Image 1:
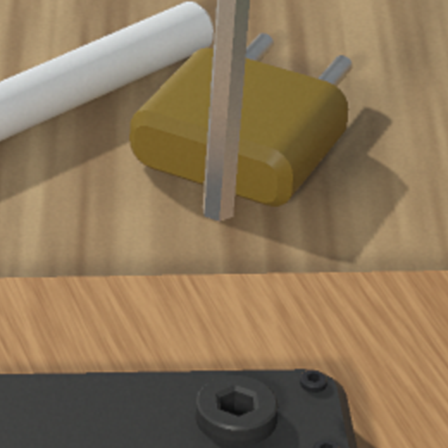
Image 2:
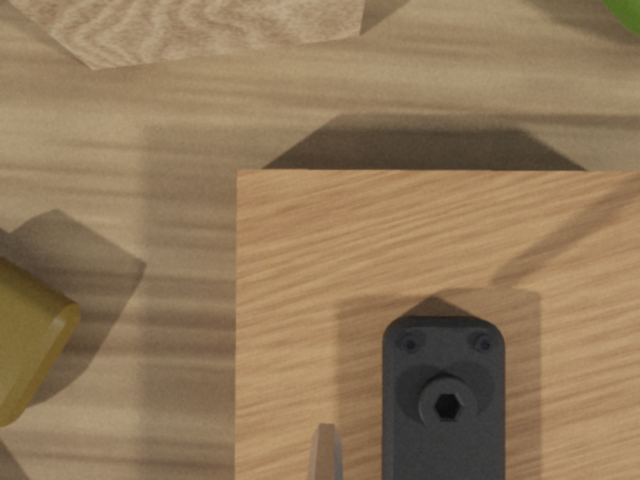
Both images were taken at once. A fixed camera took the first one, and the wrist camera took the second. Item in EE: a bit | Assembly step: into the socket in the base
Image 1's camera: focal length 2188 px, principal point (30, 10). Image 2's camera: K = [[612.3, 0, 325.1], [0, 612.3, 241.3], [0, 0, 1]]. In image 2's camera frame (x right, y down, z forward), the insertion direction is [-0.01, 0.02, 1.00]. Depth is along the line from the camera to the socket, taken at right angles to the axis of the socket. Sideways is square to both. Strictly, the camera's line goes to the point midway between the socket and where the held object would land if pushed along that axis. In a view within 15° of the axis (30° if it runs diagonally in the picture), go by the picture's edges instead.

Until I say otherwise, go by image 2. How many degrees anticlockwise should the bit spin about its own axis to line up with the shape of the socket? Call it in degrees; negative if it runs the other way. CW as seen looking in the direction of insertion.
0
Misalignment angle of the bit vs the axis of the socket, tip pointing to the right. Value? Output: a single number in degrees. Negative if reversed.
0
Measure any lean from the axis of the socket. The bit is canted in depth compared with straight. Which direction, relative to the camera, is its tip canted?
Away from the camera
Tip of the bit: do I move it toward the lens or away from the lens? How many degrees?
Toward the lens, 2°
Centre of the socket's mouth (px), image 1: (237, 400)
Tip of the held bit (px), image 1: (217, 213)
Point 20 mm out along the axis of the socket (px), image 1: (241, 302)
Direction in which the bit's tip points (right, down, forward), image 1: [-0.02, 0.87, 0.50]
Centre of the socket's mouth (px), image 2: (448, 406)
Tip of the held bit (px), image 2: (326, 435)
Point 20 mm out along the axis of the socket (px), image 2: (470, 432)
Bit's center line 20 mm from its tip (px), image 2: (325, 468)
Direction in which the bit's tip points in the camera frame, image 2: [0.01, 0.05, 1.00]
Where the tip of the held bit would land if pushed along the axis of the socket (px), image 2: (325, 412)
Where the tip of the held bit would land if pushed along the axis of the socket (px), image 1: (214, 294)
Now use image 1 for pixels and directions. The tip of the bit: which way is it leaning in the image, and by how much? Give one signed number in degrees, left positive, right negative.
2°
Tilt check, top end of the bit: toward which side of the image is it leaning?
Right
